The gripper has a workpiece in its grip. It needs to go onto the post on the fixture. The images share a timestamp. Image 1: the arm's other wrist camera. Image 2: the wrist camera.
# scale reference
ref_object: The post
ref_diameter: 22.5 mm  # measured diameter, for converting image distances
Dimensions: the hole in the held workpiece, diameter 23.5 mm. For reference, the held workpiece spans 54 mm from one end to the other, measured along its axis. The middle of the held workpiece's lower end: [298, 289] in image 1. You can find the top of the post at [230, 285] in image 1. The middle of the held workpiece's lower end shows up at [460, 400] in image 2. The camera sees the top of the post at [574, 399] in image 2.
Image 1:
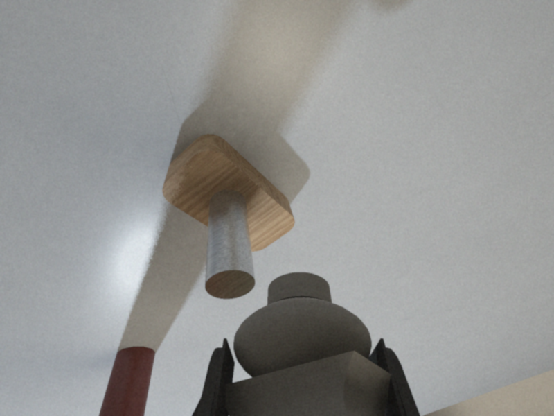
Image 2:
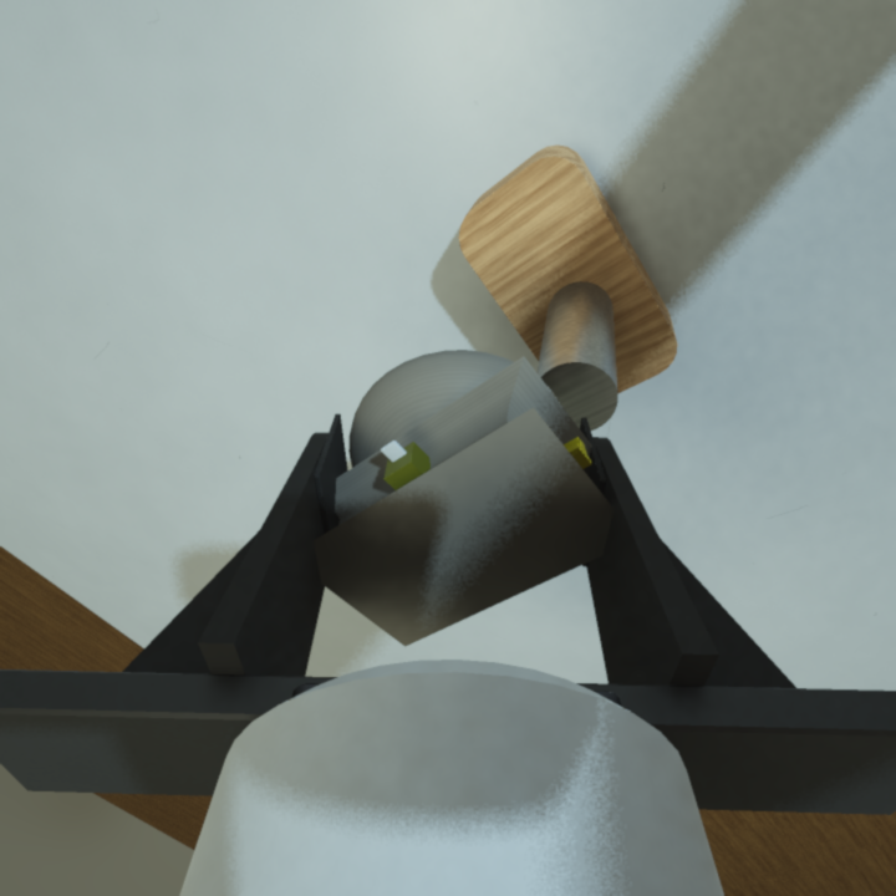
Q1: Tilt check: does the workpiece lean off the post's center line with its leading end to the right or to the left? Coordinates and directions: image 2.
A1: left

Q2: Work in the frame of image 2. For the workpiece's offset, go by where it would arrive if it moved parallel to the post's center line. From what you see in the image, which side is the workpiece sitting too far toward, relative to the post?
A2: The left

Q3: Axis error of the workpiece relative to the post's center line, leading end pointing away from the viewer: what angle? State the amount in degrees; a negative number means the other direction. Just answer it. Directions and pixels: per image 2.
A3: +2

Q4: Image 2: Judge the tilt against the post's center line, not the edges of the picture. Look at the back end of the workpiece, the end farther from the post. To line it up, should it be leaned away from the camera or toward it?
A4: Away
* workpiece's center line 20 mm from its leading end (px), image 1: [301, 335]
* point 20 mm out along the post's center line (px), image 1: [232, 329]
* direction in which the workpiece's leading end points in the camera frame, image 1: [0.00, -0.65, 0.76]
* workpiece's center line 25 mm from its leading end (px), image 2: [459, 456]
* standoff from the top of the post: 7.6 mm
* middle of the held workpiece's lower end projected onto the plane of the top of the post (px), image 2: [465, 386]
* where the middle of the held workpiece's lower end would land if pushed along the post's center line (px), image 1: [295, 275]

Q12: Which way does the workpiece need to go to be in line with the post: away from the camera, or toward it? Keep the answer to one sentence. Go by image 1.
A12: It needs to go toward the camera.
